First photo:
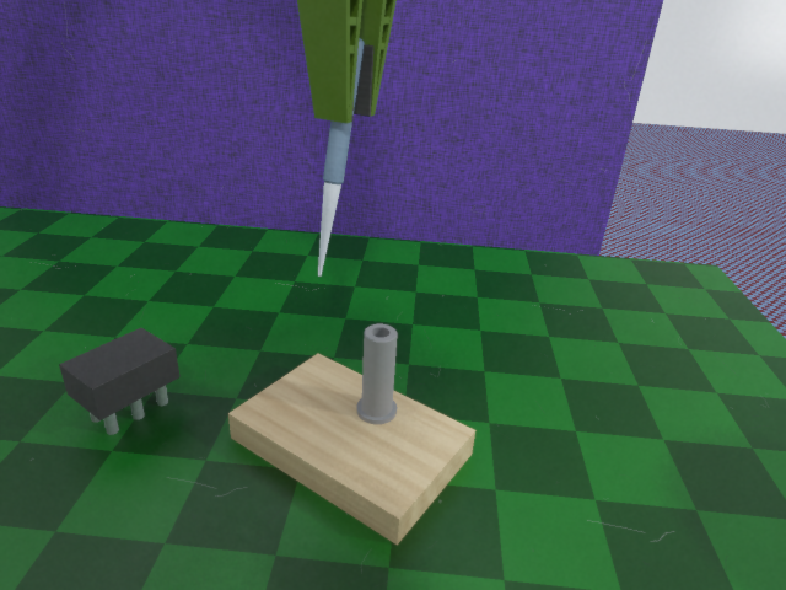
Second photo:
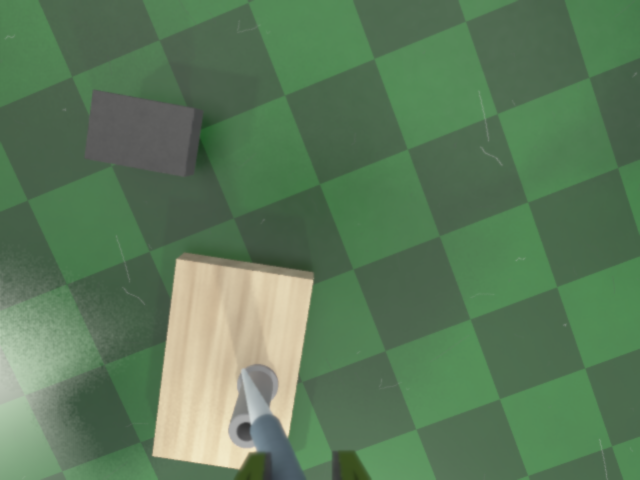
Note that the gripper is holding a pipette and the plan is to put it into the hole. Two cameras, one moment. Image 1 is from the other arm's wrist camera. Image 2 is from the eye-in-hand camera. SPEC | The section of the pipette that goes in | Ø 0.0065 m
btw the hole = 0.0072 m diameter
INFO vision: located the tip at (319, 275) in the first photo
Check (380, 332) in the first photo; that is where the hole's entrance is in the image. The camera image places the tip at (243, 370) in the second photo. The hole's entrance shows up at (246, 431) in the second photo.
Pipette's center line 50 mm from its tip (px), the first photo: (338, 146)
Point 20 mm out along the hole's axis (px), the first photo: (383, 287)
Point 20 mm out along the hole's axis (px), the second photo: (238, 464)
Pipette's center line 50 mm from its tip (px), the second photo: (276, 456)
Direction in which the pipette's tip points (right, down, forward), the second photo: [-0.26, -0.14, 0.96]
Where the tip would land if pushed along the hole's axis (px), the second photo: (249, 351)
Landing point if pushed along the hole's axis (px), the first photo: (319, 310)
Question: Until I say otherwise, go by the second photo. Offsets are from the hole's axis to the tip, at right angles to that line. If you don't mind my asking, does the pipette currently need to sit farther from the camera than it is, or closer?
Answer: farther
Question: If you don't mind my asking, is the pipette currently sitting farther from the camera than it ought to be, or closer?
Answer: closer
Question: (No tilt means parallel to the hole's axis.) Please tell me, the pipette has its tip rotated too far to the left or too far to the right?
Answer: Too far to the left.
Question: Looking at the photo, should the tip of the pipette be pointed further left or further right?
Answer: It should be pointed further right.
